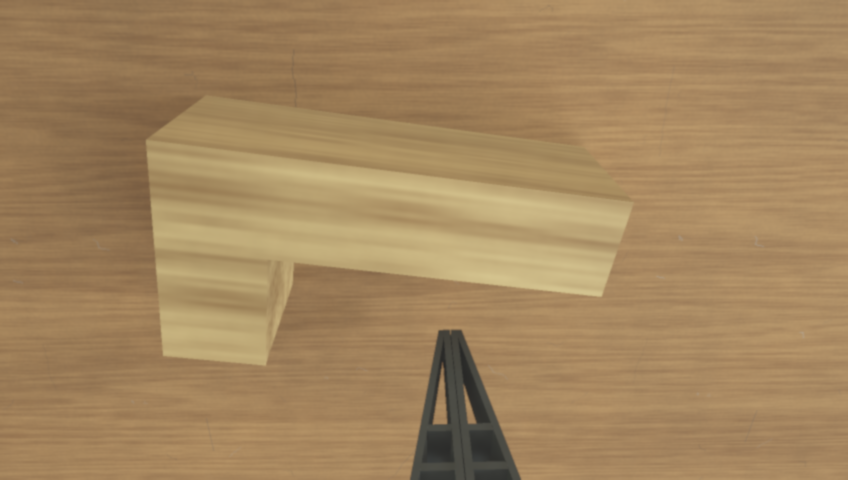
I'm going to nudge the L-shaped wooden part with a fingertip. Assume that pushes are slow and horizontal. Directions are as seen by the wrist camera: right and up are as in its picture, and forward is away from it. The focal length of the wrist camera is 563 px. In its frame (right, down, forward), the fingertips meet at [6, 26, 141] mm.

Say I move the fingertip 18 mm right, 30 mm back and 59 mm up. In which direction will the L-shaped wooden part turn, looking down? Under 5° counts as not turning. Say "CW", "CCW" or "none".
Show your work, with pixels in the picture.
The push goes from [449, 342] to [547, 69].
In the picture, it goes mostly up.
The center of mass is at [356, 209].
The push's line passes right of the center of mass.
Pushing up, right of the center of mass, turns it counterclockwise.
Answer: CCW

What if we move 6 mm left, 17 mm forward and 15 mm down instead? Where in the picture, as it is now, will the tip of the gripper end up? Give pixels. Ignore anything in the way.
[427, 385]

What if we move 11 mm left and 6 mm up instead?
[406, 319]

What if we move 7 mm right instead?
[477, 342]
